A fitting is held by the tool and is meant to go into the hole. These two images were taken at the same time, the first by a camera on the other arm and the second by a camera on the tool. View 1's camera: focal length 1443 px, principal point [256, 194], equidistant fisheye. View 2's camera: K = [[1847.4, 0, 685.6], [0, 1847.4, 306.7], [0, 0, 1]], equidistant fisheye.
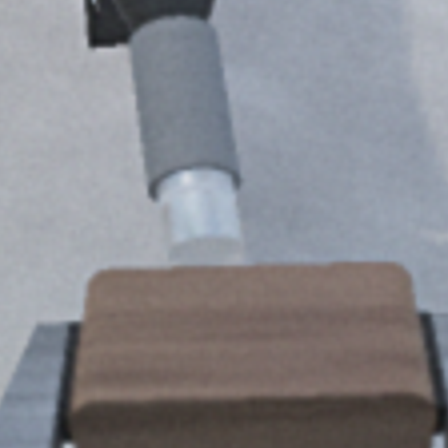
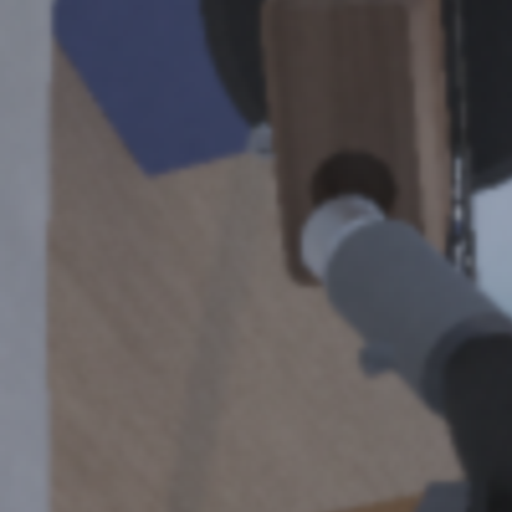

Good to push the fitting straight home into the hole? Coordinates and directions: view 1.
Not yet. Swing the fitting's back end 9 deg right and 30 deg to the far side, pivoting on its tip. Then slide it straight in.
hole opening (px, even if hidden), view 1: [202, 323]
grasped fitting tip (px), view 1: [204, 251]
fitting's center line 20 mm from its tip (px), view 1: [181, 97]
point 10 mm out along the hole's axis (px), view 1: [203, 266]
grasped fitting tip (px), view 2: [340, 235]
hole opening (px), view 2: [353, 190]
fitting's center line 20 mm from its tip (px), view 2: [433, 327]
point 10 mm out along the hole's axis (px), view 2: [343, 225]
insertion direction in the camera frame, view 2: [-0.07, -0.40, 0.91]
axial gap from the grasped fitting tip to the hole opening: 13 mm
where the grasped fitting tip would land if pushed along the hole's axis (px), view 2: [353, 190]
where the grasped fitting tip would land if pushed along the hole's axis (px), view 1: [203, 323]
